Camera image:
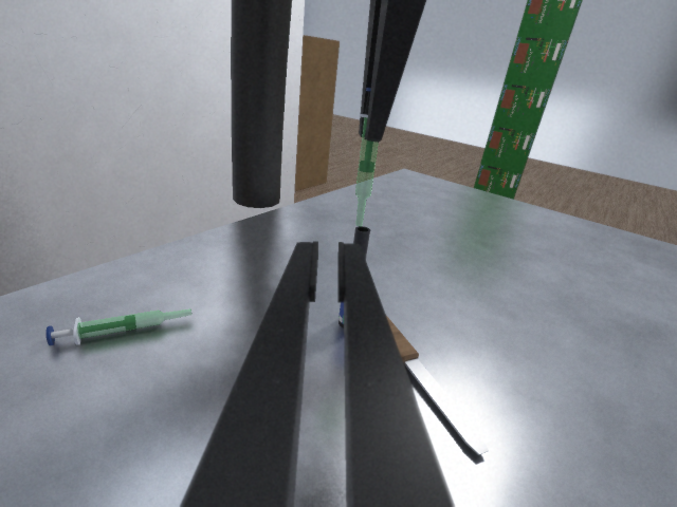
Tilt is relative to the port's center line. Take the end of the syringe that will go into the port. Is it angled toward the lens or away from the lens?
Toward the lens
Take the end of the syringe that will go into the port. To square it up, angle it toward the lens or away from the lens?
Away from the lens
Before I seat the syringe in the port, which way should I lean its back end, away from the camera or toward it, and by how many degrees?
Toward the camera, by 6.4 degrees.
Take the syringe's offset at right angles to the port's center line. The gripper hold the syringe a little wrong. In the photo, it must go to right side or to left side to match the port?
Right side
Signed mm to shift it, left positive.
-3 mm
